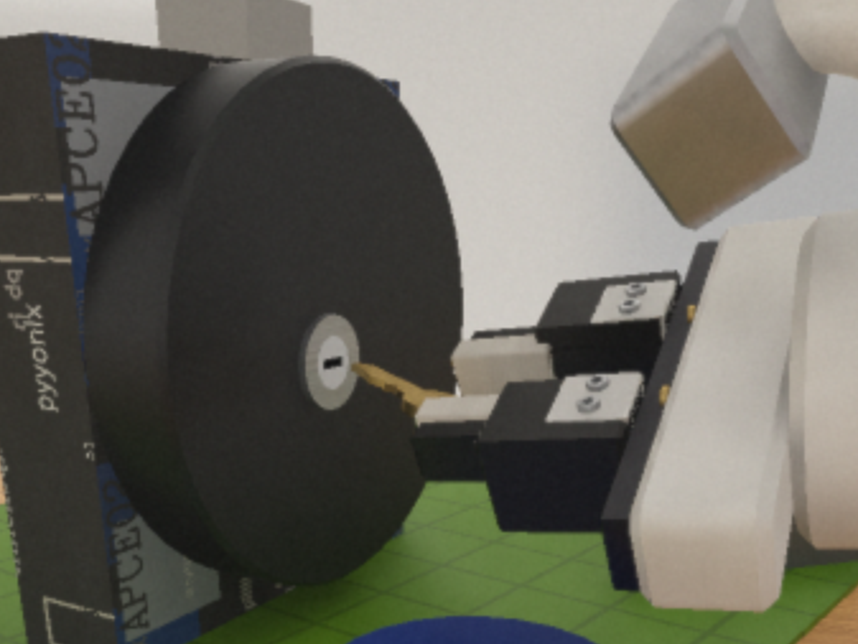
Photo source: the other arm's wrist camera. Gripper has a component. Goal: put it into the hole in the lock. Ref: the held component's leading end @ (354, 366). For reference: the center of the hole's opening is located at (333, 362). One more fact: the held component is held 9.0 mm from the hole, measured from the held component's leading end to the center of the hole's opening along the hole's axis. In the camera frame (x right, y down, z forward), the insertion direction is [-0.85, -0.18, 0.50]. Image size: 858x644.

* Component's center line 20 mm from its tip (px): (406, 392)
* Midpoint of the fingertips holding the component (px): (445, 403)
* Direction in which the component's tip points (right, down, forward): [-0.69, -0.45, 0.57]
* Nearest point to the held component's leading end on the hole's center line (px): (360, 365)
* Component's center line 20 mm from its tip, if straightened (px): (418, 372)
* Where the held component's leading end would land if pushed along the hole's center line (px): (327, 364)

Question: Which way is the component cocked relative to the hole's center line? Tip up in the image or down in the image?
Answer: Up

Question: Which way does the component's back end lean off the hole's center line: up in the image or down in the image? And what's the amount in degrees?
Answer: Down, 15.1°

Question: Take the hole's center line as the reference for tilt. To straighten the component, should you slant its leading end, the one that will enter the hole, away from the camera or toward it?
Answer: toward

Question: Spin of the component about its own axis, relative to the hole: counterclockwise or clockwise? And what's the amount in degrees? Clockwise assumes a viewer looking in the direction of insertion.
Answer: Can't tell exactly from this view: somewhere between 27.0° clockwise and 7.0° counterclockwise. A closer look or another angle would help.

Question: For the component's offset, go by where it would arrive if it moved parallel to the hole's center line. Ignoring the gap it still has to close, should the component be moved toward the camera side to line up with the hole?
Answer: No

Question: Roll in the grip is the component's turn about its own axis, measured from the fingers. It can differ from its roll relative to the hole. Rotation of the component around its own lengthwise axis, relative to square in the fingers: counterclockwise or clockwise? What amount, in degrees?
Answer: Can't tell exactly from this view: probably between 32.0° clockwise and 3.0° counterclockwise. I'd look again from closer, or from another side.
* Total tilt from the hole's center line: 18.2°
